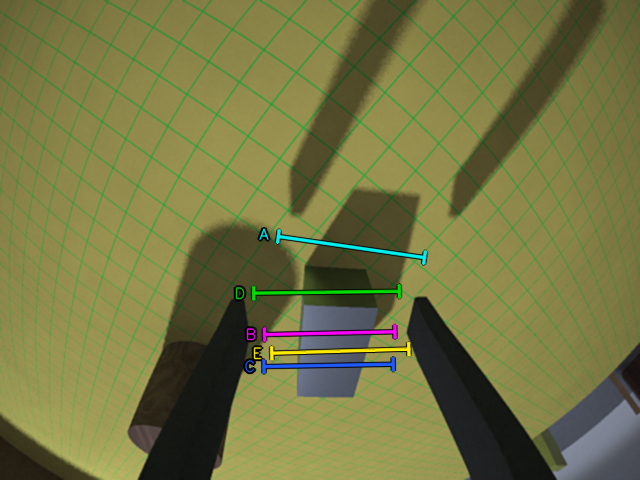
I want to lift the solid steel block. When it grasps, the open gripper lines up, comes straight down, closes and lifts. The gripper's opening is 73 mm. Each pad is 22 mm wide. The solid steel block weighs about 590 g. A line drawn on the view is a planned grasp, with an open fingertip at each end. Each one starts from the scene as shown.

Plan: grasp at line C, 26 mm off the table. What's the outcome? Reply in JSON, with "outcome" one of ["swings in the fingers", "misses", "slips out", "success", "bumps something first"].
{"outcome": "success"}

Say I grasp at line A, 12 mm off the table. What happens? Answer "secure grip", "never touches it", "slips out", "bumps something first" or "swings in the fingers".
never touches it
